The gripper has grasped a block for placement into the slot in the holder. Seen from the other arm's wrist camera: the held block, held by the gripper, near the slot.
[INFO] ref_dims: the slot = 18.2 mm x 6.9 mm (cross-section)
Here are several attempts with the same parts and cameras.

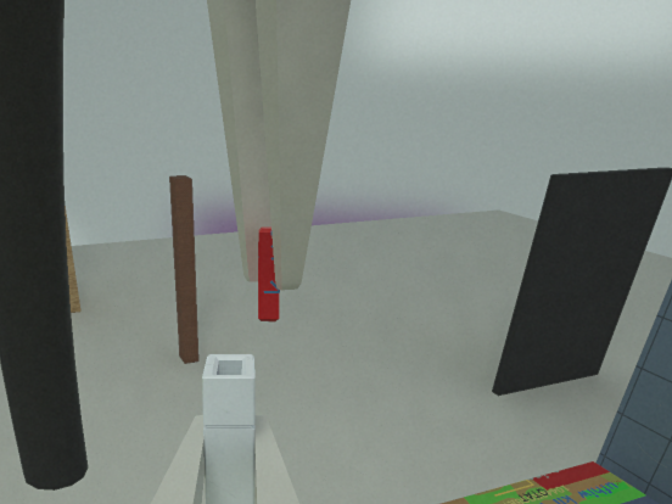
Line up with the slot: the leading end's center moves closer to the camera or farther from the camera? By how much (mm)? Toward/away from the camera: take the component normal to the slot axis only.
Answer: 16.8 mm closer
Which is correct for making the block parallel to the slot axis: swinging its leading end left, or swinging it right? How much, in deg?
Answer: 0.0 degrees
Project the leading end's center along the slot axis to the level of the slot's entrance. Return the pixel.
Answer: x=267, y=351

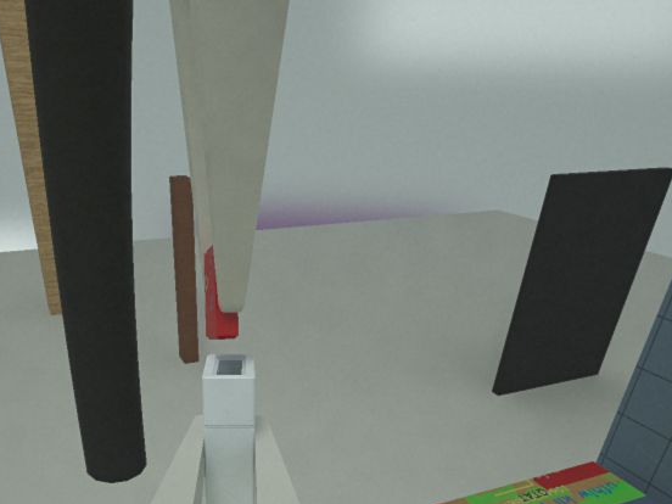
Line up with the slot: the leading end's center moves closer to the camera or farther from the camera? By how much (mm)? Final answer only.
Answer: 2.2 mm closer
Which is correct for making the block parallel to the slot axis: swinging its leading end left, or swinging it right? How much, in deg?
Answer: 0.3 degrees left
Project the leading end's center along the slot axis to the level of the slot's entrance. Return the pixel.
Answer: x=221, y=363

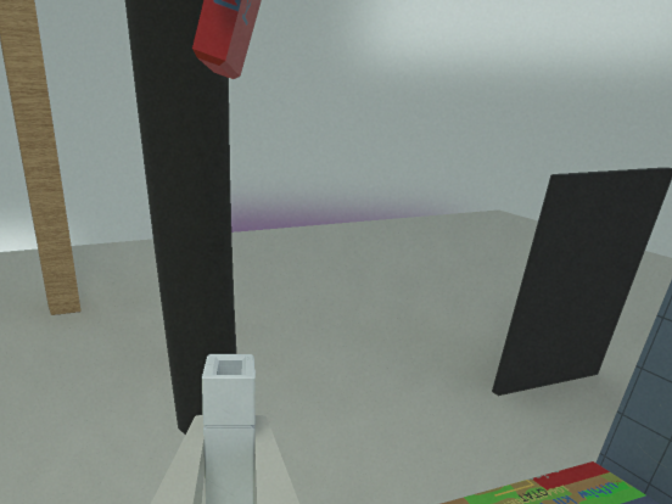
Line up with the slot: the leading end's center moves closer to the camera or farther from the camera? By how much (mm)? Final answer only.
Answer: 32.7 mm farther
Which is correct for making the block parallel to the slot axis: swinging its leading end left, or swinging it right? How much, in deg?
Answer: 18.0 degrees right
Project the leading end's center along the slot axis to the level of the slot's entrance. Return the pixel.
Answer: x=221, y=401

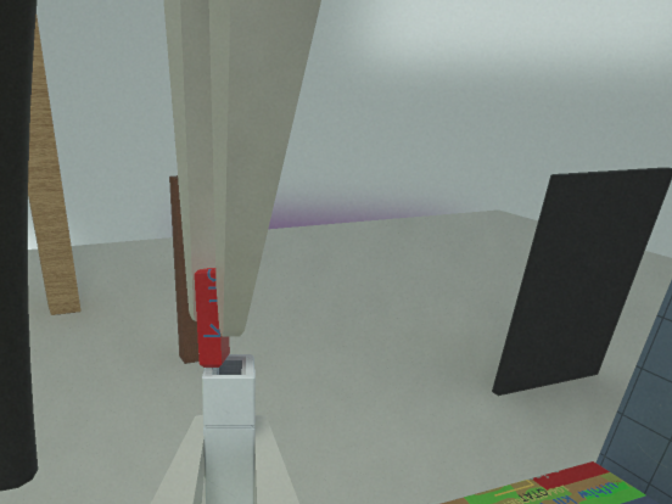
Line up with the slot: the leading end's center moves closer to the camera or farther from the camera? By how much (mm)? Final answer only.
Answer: 0.4 mm closer
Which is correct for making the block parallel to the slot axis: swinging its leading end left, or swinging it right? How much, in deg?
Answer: 1.7 degrees left
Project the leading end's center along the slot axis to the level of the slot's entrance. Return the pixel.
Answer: x=215, y=364

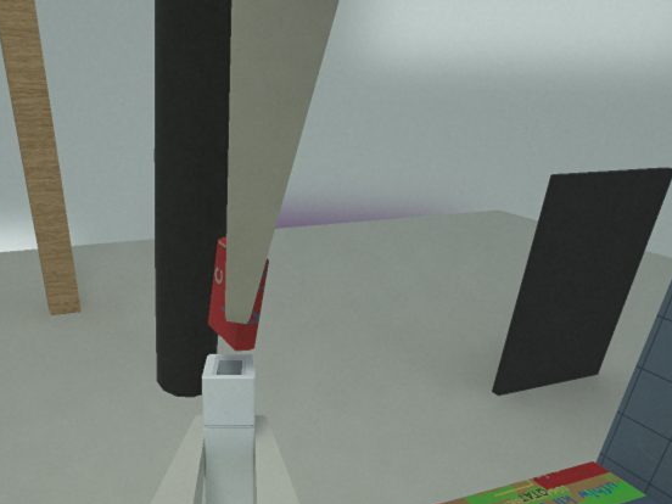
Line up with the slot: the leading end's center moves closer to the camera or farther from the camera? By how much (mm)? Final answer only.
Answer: 0.1 mm farther
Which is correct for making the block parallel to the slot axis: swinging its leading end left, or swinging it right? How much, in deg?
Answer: 8.1 degrees right
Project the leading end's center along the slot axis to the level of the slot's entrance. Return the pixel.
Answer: x=230, y=365

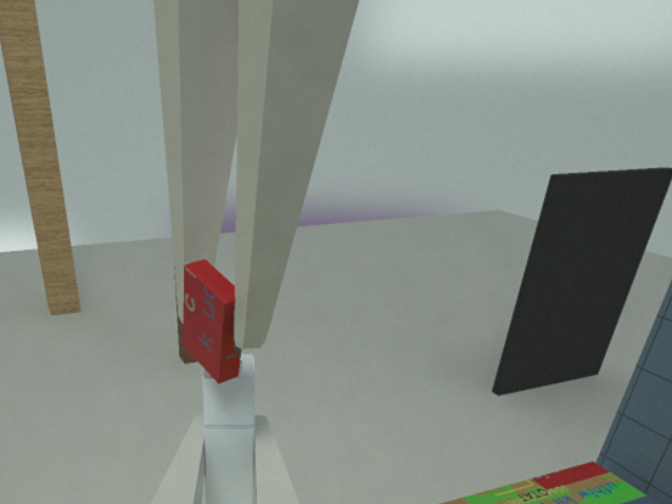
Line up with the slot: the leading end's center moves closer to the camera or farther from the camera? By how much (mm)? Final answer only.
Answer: 11.8 mm farther
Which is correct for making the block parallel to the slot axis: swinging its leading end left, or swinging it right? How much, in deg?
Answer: 4.2 degrees right
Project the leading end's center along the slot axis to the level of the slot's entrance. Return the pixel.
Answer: x=210, y=376
